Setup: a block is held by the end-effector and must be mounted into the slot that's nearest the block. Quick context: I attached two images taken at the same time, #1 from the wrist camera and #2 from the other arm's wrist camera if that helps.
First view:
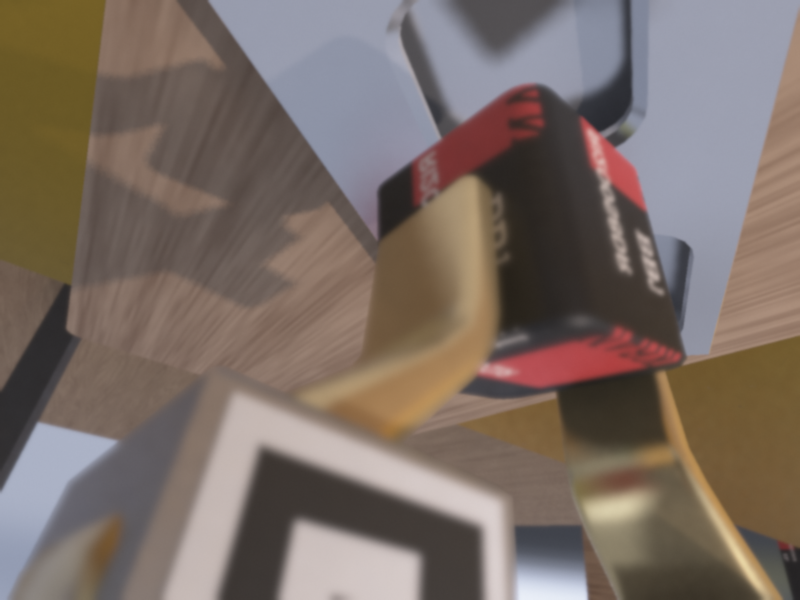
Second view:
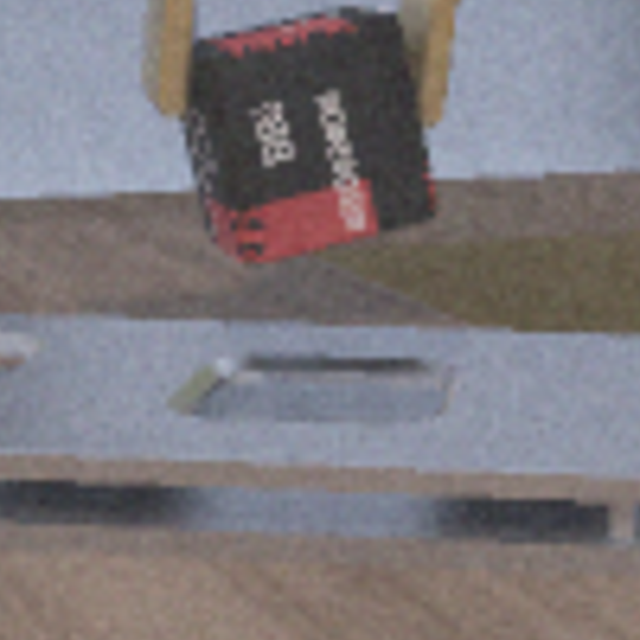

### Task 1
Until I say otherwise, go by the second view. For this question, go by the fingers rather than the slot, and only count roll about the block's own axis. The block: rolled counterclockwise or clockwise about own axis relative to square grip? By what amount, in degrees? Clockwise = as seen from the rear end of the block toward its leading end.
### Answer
1 degree clockwise
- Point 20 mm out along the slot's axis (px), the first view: (521, 165)
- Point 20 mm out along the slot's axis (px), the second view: (319, 250)
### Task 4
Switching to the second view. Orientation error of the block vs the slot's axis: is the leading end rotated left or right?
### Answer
Right
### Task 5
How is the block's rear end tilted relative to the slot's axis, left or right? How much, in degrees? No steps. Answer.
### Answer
12 degrees left
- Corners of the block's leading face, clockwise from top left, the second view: (209, 239), (387, 193), (442, 217), (249, 268)
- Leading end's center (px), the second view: (322, 228)
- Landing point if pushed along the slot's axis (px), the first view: (504, 88)
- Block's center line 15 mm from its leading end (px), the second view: (299, 127)
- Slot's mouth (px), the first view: (519, 84)
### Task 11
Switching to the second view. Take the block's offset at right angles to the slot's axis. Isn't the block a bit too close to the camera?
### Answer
No
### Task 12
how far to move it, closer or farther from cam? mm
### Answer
closer, 3 mm
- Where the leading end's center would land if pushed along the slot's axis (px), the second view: (323, 383)
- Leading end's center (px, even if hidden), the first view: (503, 182)
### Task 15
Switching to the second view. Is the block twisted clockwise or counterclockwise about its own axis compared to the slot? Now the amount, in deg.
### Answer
25 degrees counterclockwise
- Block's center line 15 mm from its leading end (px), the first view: (516, 273)
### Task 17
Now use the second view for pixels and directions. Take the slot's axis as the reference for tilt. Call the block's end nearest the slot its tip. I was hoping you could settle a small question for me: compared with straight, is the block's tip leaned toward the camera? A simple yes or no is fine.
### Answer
No
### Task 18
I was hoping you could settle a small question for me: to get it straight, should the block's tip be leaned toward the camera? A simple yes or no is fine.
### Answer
Yes
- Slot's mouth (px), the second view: (320, 387)
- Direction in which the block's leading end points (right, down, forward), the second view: [0.19, 0.95, 0.26]
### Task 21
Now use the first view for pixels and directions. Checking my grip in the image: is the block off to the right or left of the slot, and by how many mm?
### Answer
Left, 3 mm
